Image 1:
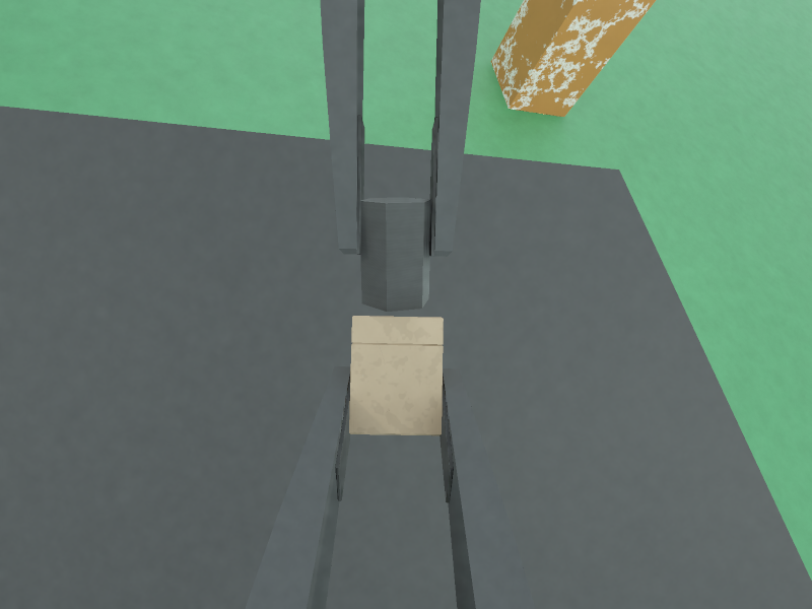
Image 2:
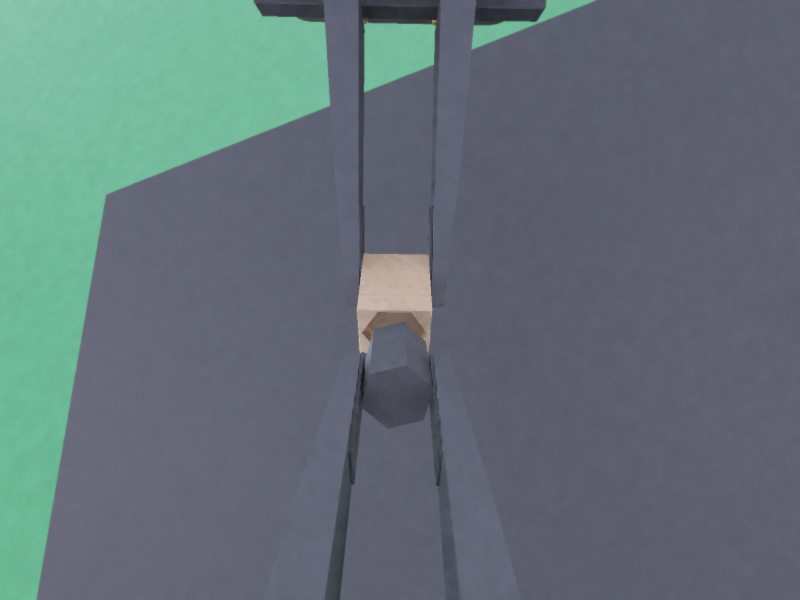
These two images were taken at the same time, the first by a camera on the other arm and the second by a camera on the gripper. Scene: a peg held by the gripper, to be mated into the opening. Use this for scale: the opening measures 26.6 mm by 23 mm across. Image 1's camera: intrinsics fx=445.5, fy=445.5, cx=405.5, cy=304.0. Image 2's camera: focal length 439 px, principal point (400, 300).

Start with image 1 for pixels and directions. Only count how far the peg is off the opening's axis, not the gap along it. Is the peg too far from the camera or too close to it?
Too far from the camera, by 3 mm.

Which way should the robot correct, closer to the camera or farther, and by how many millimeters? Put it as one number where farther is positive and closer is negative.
-3 mm

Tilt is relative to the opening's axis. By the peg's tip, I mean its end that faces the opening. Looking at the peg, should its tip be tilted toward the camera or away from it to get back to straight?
toward

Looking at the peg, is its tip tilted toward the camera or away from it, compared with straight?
away

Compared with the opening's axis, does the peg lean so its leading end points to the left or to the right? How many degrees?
Right, 1 degree

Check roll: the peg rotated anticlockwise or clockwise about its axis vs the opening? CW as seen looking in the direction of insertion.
Anticlockwise

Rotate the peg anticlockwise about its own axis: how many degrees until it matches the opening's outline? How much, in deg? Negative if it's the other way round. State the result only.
-16
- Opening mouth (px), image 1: (397, 317)
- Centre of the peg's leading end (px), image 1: (396, 301)
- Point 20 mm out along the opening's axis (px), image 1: (399, 260)
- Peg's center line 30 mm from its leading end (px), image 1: (396, 215)
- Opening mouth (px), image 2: (394, 333)
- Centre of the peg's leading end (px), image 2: (395, 349)
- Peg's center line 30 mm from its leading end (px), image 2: (396, 389)
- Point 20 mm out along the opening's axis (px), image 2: (393, 371)
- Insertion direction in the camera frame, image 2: [0.01, -0.66, 0.75]
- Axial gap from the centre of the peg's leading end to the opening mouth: 6 mm
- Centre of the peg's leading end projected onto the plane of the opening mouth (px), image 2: (396, 338)
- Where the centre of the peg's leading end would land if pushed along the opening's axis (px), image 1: (395, 317)

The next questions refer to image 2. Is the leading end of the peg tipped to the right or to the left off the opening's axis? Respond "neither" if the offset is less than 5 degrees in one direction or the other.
neither
